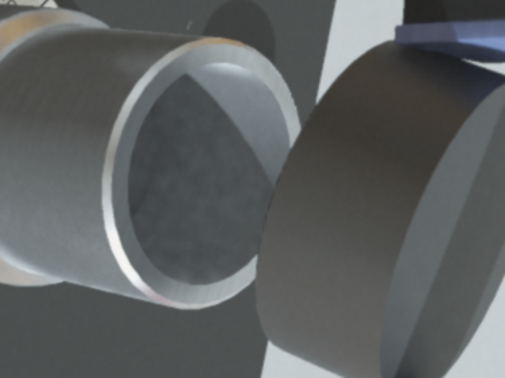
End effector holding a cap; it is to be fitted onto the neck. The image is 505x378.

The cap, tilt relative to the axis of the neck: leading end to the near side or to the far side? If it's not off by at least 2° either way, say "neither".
near side
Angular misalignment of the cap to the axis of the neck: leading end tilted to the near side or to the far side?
near side
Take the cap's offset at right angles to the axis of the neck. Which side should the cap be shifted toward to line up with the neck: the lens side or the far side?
the lens side
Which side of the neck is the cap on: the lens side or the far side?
the far side
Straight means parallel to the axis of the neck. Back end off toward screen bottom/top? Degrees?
Toward screen bottom, 11.5°
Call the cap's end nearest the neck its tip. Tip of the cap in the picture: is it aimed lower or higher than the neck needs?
higher
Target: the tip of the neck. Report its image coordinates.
[215, 174]
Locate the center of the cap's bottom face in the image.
[350, 195]
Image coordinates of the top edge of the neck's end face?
[238, 46]
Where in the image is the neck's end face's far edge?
[300, 188]
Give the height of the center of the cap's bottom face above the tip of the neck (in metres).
0.0133
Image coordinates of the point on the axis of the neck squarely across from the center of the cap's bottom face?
[330, 193]
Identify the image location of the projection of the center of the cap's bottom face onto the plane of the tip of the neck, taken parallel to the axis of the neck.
[236, 176]
